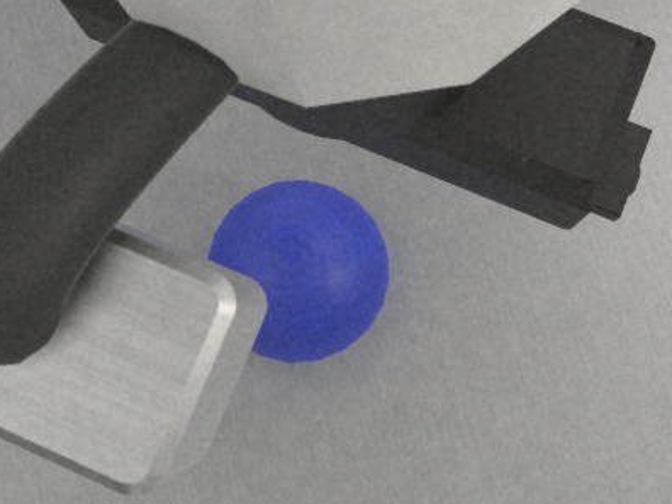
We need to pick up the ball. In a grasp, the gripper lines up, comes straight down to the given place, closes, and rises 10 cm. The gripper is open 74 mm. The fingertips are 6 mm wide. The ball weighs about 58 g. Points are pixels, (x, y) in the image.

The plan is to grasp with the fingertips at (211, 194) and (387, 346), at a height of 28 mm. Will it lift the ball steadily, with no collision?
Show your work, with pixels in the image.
Way in: clear.
The fingers overlap it by 29 mm from their tips.
Width at the pads: 56 mm
Once gripped, the pads press on it head-on.
Weight: about 58 g
Center of mass: (298, 270), 1 mm horizontally from the middle of where it's gripped
The pads can hold that.
Answer: Yes
